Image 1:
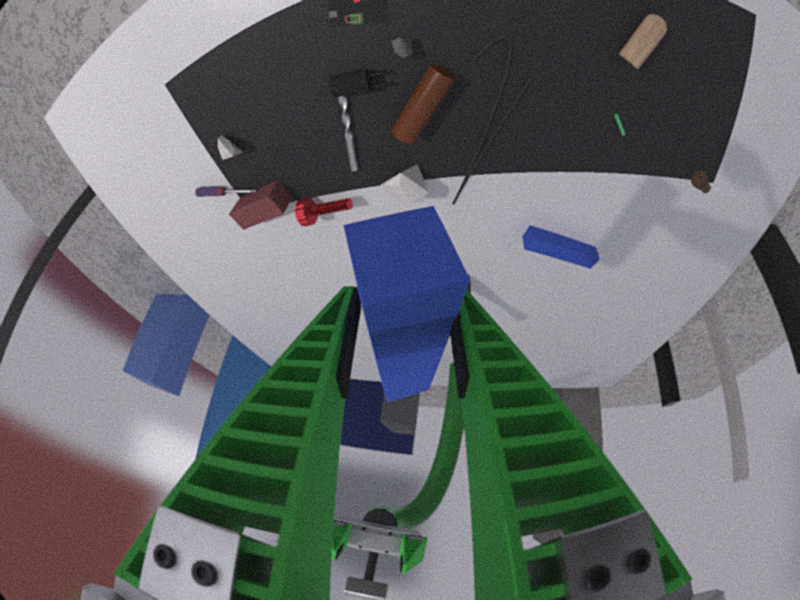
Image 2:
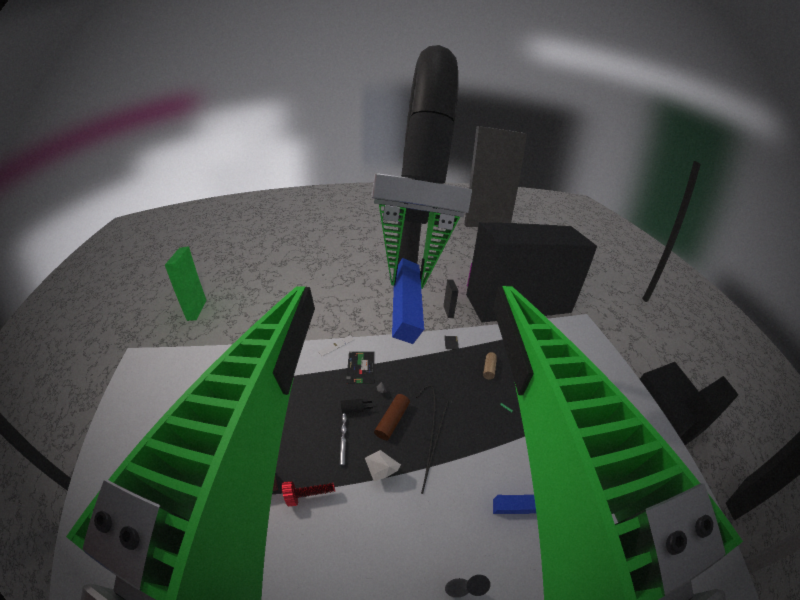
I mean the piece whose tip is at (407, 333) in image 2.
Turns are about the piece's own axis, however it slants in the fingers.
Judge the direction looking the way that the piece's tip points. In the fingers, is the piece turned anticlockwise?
Yes
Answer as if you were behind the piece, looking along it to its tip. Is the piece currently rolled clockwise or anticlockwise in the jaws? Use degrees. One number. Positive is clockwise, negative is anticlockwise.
-17
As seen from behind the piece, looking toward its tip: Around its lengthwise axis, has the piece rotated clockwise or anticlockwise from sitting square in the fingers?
Anticlockwise
